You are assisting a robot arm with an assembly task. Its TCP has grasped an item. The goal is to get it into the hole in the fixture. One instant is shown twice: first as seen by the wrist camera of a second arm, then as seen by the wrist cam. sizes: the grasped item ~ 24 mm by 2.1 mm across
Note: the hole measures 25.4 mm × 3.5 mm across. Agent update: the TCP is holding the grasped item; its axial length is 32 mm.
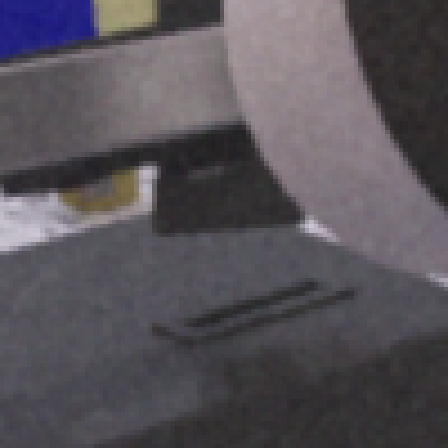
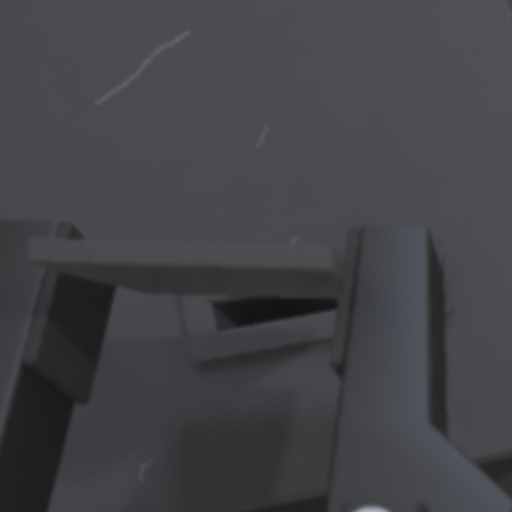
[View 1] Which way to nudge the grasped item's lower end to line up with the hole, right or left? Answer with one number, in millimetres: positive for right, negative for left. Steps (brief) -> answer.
Leading end at x=230, y=229, hole at x=254, y=303
Gap along the axis ≈ 11.6 mm
Pushed straight in, it lands at x=235, y=307
Its miss has a component of 19.3 px left
Scale that way ≈ 6.67 px/mm
Offset = 19.3 / 6.67 = 2.9 mm
So: 2.9
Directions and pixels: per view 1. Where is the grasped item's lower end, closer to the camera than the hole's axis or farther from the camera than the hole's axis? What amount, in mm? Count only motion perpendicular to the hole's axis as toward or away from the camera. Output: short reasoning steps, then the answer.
View 1: leading end at x=230, y=229, hole at x=254, y=303
View 2: leading end at x=262, y=287, hole at x=317, y=298
Let g be the gap along the axis, d the offset away from view 1's camera, and s the offset to the right in view 1
s ≈ -2.9 mm
In view 1 it looks 10.4 mm out along the axis: 0.94 g + 0.34 d = 10.4
In view 2 it looks 0.9 mm across the axis (down is positive): -0.99 d + 0.11 s = 0.9
Solving: g = 11.5 mm, d = -1.2 mm
So: 1.2 mm closer
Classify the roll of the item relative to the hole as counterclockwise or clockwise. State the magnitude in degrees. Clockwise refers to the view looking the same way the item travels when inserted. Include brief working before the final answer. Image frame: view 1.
Across its leading end, its midline runs from x=156, y=235 to x=303, y=223
Matched to the hole, that would run from x=164, y=240 to x=294, y=218
So it's rolled about 12° clockwise
So: 12° clockwise
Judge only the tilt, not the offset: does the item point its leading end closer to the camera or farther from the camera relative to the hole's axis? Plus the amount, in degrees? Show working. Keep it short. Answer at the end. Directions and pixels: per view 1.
If it were straight, the item would be seen about 72° from end-on
It's seen about 74° from end-on
Its tail end leans 74 - 72 = 2° farther from the camera, so its leading end points closer to the camera
So: 2° closer
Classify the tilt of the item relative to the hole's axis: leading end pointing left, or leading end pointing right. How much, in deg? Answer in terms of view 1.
5° left
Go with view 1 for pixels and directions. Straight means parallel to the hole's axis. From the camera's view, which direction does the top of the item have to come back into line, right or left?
Left
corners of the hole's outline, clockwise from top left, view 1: x=180, y=321, x=312, y=280, x=327, y=286, x=194, y=327
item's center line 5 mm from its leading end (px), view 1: x=231, y=194
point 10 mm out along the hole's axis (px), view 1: x=251, y=236
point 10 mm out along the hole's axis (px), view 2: x=294, y=290
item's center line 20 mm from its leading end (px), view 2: x=218, y=269
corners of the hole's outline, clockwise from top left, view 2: x=210, y=303, x=416, y=266, x=421, y=293, x=215, y=331
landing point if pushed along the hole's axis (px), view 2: x=291, y=297
